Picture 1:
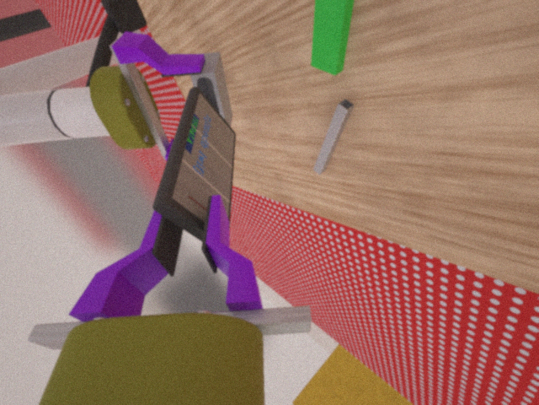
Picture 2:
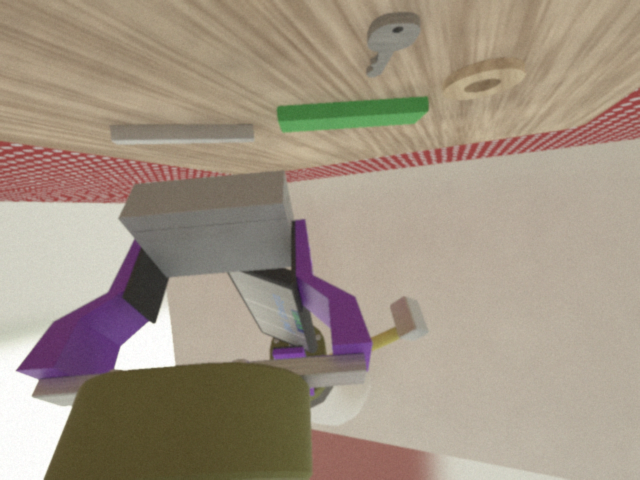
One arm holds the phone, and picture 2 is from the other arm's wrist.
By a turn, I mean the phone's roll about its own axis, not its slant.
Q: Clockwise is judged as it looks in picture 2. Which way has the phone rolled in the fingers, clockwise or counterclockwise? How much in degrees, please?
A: 26° clockwise
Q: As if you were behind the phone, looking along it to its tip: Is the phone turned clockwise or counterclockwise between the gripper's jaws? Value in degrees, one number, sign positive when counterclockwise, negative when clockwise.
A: +26
